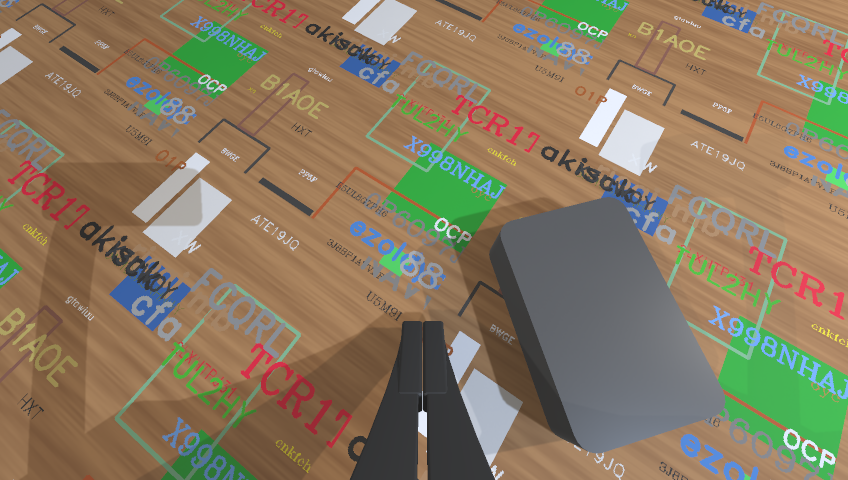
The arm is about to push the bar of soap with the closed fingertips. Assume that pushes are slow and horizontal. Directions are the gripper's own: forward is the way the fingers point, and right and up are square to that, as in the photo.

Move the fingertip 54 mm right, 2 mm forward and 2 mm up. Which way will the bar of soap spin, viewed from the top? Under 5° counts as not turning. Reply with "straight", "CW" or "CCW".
straight

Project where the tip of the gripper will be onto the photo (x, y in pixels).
(556, 322)
